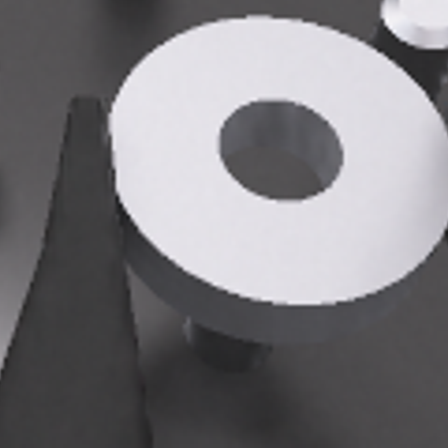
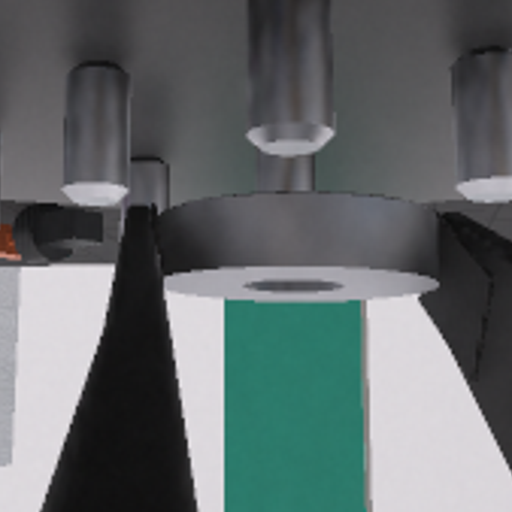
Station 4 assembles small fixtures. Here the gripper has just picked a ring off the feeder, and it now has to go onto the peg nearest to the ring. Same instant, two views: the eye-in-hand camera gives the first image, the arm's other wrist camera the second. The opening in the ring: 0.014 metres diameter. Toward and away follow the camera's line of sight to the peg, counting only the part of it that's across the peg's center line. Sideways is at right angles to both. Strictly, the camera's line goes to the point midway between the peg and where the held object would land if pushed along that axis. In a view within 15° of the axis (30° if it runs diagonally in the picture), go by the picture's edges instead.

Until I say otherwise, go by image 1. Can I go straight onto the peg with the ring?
Yes. It's lined up and straight, so push it straight on.
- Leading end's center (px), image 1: [266, 195]
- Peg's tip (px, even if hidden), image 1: [255, 243]
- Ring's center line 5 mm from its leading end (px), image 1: [273, 171]
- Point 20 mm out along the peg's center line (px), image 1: [282, 150]
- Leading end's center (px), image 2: [292, 220]
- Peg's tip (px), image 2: [290, 148]
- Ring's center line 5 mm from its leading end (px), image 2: [292, 255]
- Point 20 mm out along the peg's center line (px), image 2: [291, 286]
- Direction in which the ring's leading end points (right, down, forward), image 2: [0.03, -0.98, 0.19]
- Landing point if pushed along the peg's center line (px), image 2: [291, 148]
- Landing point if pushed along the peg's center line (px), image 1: [253, 241]
